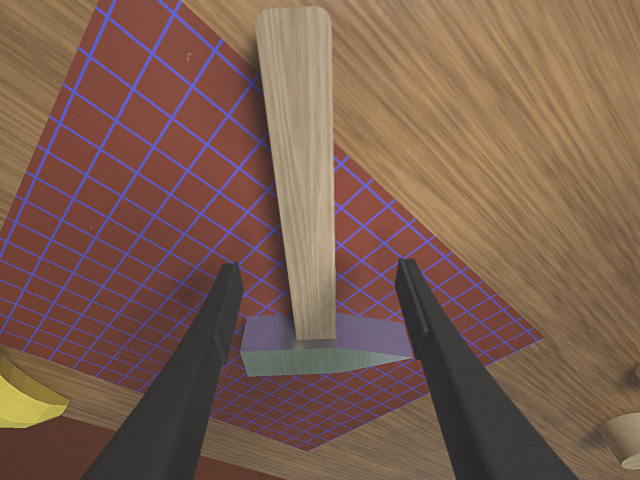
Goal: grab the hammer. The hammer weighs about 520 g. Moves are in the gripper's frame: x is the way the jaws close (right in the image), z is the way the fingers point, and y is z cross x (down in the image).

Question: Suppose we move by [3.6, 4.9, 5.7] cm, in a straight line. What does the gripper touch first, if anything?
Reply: The hammer

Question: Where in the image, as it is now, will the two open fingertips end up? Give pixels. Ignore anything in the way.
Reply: [326, 269] and [424, 267]

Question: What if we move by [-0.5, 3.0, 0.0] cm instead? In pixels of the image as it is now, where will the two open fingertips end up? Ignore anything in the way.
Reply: [239, 323] and [376, 320]

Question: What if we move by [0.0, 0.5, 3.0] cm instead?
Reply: [253, 240] and [382, 237]
